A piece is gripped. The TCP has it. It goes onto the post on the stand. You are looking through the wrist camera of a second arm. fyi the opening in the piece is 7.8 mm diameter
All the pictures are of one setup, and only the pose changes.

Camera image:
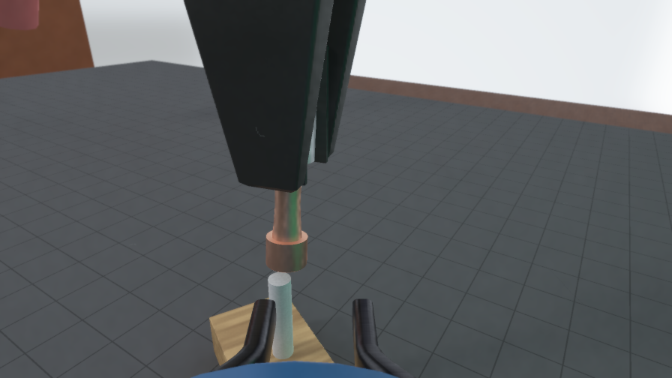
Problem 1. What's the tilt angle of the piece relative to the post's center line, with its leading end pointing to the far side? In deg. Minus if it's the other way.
-7
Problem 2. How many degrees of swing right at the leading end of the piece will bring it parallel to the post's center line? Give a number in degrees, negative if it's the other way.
+3
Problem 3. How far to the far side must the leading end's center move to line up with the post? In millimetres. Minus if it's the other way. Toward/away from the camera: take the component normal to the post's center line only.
-2.4
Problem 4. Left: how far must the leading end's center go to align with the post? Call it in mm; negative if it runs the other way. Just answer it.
+2.5
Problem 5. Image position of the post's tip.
x=279, y=278

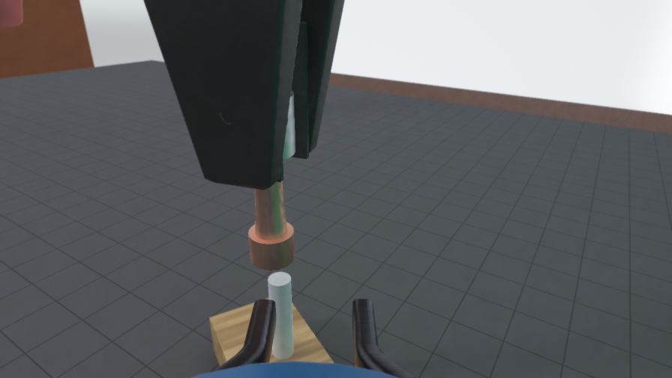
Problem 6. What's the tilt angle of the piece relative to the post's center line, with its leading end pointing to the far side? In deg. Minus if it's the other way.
+2
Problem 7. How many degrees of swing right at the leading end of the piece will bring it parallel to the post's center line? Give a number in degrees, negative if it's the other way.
0
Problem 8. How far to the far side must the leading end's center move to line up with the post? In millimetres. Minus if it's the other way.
+3.6
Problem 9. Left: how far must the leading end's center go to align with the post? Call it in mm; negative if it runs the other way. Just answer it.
-1.7
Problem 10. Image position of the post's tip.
x=279, y=278

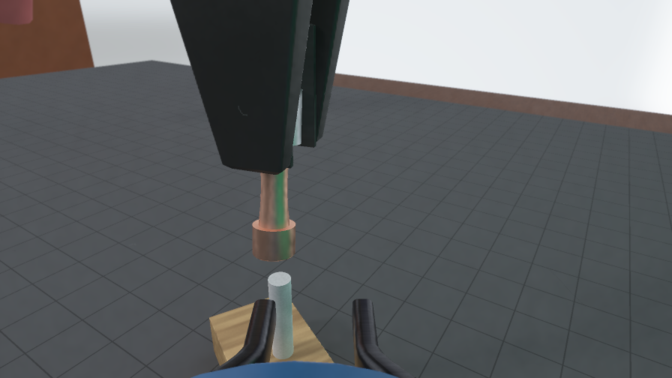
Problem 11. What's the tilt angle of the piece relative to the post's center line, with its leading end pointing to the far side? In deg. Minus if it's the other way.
-10
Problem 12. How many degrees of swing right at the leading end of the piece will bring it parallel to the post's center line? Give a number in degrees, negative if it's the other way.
+3
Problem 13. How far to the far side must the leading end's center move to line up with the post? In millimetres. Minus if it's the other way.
+0.1
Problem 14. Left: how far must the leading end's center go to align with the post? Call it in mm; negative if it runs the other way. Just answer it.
-1.3
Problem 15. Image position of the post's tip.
x=279, y=278

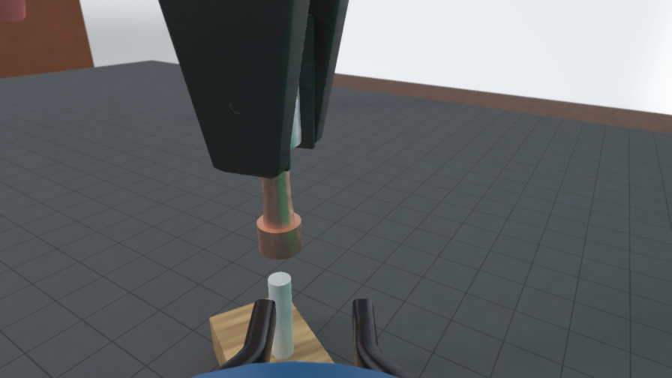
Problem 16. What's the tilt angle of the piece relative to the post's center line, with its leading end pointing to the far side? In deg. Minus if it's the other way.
+1
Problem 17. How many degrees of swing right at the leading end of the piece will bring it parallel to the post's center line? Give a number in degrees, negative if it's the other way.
-1
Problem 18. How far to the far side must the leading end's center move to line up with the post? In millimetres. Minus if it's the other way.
+0.8
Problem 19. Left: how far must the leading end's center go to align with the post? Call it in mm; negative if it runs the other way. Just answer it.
+1.0
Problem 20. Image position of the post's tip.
x=279, y=278

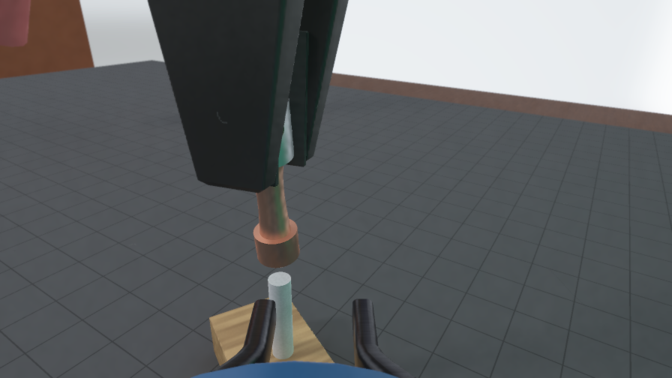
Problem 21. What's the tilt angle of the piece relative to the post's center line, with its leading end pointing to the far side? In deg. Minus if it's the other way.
+7
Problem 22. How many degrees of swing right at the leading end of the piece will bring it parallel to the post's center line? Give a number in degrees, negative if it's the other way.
-4
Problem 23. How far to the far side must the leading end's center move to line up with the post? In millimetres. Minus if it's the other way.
0.0
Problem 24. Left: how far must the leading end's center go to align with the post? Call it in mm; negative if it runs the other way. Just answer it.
+0.2
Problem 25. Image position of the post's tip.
x=279, y=278

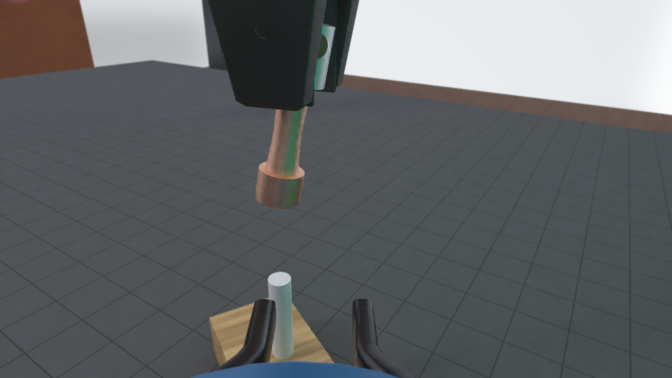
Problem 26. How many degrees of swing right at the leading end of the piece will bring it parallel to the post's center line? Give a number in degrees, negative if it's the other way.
+10
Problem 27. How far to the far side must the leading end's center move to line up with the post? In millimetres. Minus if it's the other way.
-1.1
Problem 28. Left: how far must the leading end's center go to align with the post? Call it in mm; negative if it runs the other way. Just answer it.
+0.6
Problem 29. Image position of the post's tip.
x=279, y=278

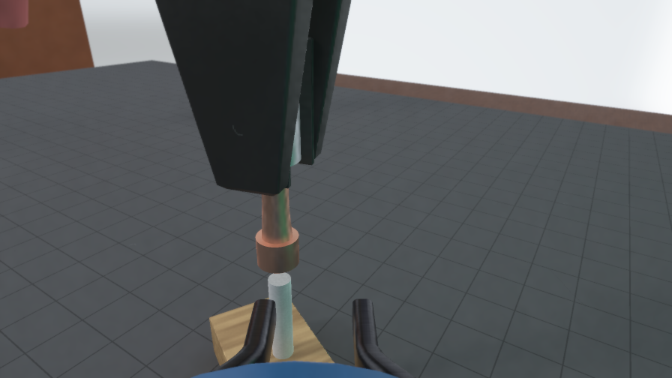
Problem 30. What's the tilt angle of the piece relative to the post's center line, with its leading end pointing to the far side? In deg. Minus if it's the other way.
0
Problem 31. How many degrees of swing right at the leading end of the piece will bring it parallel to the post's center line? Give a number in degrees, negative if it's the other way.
0
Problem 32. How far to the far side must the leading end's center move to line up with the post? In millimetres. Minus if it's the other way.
0.0
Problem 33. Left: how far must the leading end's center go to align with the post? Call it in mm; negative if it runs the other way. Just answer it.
0.0
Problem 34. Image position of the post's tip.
x=279, y=278

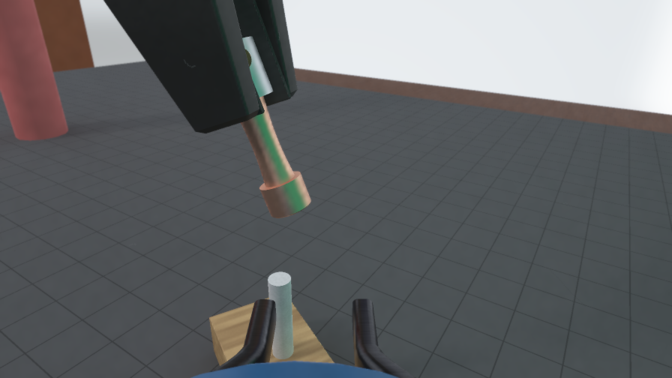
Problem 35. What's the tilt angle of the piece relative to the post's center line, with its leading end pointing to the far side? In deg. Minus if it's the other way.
-9
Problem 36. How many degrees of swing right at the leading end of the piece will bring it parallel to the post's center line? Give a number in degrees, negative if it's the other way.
-19
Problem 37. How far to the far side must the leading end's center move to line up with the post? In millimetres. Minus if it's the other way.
-4.1
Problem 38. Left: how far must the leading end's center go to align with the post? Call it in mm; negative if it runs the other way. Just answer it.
+4.7
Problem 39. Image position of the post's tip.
x=279, y=278
